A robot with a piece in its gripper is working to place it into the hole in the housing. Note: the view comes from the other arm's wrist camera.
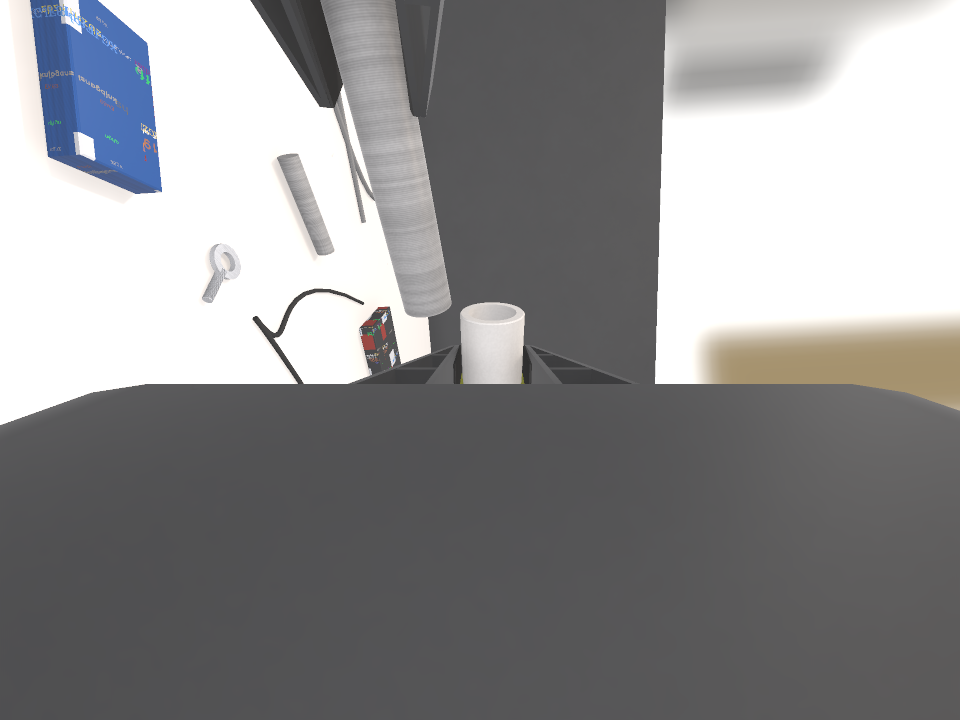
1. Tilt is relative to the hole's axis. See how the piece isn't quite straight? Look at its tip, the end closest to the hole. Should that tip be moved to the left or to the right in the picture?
Left
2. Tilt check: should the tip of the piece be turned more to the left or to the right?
left
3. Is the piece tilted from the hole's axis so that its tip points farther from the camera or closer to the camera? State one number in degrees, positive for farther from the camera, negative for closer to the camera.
7
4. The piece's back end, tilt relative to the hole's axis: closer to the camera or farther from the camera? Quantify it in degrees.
7° closer
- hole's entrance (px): (492, 312)
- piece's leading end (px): (428, 306)
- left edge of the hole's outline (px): (468, 312)
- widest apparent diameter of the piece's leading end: 47 px
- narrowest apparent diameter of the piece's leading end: 20 px
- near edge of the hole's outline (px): (494, 320)
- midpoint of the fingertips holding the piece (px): (378, 95)
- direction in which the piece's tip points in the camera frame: [0.10, 0.80, 0.59]
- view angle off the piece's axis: 65°
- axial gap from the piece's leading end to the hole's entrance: 2 mm
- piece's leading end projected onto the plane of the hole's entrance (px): (428, 313)
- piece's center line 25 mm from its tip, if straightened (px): (421, 222)
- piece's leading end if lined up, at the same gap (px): (492, 305)
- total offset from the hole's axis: 21 mm
